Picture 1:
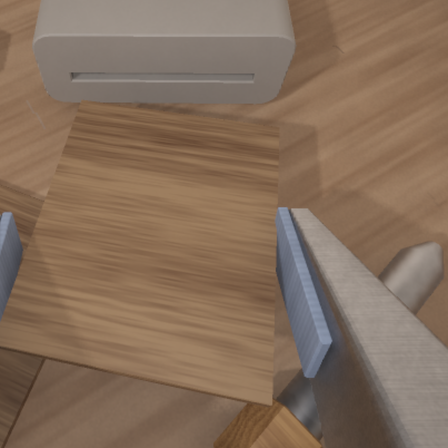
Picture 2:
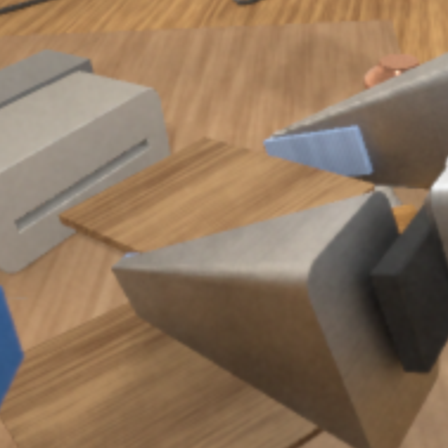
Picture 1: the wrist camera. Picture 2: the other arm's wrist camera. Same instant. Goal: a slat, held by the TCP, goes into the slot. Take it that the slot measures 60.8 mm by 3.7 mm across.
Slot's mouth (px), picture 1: (162, 77)
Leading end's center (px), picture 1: (177, 116)
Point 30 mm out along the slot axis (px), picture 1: (161, 155)
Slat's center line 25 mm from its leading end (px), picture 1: (164, 184)
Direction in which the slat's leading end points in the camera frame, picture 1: [0.20, -0.80, 0.57]
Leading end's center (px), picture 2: (137, 177)
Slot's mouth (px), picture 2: (88, 181)
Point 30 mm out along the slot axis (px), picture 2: (157, 203)
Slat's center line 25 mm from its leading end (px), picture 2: (188, 195)
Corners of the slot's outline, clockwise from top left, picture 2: (15, 222), (148, 138), (149, 147), (19, 231)
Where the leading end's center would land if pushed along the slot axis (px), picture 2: (96, 164)
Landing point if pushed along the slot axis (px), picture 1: (176, 69)
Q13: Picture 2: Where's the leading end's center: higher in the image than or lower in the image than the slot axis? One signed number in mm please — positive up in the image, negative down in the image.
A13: 6
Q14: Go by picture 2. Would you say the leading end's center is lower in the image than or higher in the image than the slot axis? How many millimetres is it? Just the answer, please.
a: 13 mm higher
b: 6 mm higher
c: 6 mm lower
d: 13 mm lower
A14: b
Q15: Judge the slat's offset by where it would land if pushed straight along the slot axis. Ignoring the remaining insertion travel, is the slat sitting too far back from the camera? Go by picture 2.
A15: Yes.
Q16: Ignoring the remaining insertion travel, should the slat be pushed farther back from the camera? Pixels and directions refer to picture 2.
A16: No.
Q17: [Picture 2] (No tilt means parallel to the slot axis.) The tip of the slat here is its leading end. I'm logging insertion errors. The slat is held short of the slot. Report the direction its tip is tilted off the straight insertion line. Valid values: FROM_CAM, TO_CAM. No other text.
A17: FROM_CAM
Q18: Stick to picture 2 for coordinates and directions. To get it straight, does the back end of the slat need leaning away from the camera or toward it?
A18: Away from the camera
